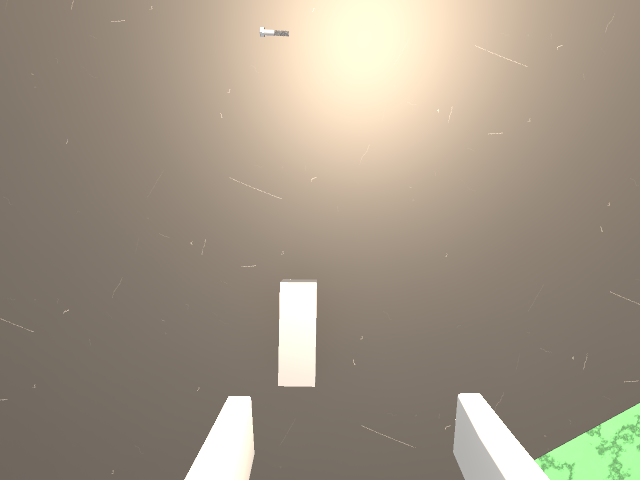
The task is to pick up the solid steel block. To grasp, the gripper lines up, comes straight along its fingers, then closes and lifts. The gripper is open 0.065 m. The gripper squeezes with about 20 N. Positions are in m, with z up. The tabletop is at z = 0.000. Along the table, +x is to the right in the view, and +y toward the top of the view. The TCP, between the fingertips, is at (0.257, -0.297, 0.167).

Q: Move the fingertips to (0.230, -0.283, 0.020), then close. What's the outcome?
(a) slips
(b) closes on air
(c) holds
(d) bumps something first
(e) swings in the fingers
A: c
